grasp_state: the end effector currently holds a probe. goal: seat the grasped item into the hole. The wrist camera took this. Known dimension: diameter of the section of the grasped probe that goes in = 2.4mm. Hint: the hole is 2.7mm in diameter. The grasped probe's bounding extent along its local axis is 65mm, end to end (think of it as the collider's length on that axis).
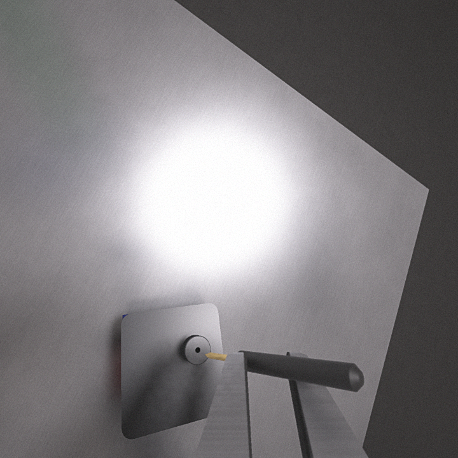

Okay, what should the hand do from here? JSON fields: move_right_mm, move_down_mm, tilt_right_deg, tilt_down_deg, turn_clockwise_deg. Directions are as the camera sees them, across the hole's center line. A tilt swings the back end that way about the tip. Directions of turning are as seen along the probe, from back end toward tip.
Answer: {"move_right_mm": 0.9, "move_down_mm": -0.1, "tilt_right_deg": -26, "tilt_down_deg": -1, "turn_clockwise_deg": 0}

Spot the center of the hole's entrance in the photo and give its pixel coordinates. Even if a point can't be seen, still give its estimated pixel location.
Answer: (197, 350)

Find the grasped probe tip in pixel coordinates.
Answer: (205, 354)

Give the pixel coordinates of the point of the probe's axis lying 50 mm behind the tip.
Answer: (309, 370)

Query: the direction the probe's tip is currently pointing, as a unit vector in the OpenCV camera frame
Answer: [-0.69, 0.24, 0.68]

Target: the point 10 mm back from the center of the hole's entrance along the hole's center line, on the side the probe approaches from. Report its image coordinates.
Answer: (202, 352)

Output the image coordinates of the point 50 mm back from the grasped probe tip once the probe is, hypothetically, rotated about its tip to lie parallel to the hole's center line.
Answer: (247, 375)

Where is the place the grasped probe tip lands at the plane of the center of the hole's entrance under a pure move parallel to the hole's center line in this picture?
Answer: (196, 350)
